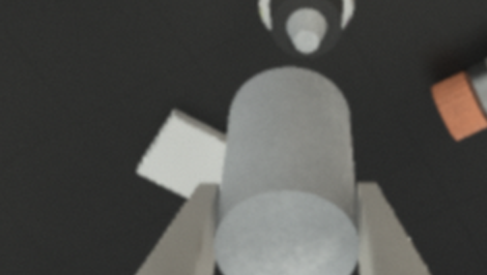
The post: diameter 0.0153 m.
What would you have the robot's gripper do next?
Move the held workpiece 3 mm right. Then guide it straight on.
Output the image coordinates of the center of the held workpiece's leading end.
(289,118)
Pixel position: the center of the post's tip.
(306,41)
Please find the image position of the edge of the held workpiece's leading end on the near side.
(289,66)
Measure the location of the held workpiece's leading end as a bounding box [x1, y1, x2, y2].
[229, 66, 349, 167]
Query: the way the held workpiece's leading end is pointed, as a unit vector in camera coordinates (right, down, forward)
[0.00, -0.55, 0.84]
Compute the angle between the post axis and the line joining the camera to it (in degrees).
27
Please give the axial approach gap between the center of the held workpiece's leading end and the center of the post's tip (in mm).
28
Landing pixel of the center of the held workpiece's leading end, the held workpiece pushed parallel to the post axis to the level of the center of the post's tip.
(291,40)
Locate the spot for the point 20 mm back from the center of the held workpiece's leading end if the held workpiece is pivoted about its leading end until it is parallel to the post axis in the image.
(287,192)
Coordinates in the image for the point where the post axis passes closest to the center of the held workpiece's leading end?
(307,120)
